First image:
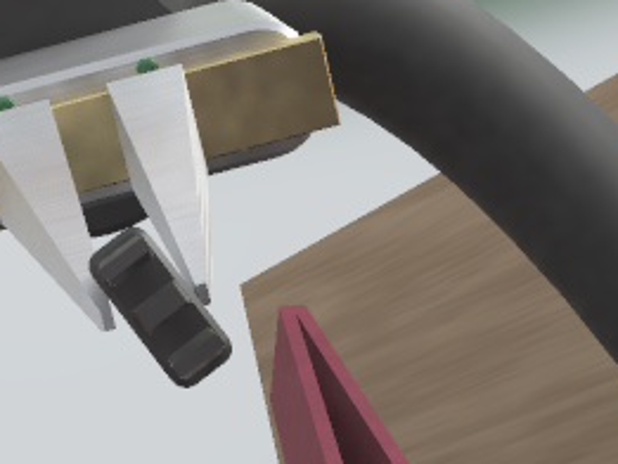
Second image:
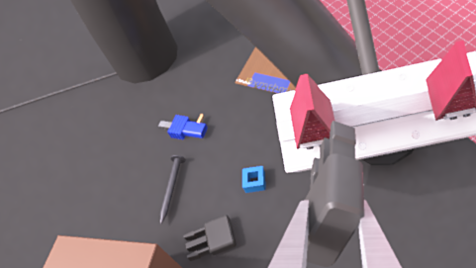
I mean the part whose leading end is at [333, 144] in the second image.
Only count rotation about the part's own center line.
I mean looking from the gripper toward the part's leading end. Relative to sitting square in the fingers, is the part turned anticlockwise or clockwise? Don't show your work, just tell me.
Clockwise
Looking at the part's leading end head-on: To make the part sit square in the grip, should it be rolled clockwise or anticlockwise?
Clockwise
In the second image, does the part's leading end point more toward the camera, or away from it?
Away
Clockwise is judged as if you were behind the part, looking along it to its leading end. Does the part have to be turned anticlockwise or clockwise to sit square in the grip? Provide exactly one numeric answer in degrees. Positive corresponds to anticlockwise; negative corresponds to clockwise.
+23
